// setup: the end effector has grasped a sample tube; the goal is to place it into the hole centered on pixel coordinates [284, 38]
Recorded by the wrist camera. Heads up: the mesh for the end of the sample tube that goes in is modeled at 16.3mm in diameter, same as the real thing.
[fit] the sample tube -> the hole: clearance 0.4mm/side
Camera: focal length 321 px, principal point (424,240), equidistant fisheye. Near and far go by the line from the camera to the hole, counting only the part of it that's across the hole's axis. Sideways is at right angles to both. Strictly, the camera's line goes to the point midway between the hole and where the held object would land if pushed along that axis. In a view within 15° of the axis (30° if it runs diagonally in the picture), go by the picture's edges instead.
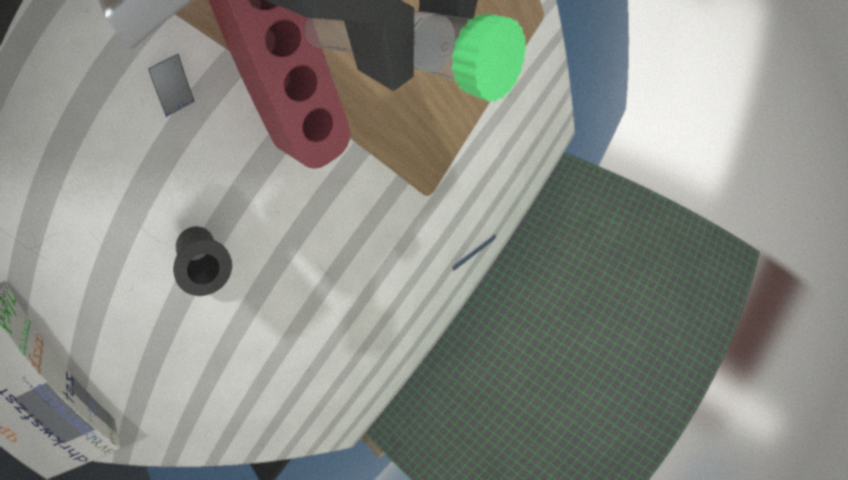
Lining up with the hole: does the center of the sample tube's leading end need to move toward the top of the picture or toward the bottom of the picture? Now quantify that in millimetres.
2.0 mm down
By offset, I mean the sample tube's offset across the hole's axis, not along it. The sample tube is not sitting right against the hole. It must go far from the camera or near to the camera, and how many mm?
Near to the camera, by 8.5 mm.
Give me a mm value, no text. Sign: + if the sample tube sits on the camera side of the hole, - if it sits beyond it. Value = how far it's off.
-8.5
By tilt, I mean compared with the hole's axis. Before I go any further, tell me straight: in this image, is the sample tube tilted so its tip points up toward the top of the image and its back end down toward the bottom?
Yes
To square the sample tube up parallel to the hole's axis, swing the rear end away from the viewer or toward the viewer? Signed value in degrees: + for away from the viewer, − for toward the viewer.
0
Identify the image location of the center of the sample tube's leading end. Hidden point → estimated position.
(322,27)
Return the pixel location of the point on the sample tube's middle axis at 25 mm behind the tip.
(357,31)
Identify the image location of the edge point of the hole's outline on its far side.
(302,35)
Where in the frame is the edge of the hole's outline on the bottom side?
(286,56)
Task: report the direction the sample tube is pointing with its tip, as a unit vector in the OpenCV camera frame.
[-0.70, -0.52, 0.48]
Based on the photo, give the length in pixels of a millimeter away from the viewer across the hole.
2.1
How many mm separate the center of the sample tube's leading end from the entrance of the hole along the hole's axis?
19.9 mm
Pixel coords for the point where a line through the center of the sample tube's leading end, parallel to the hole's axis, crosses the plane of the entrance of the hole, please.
(301,31)
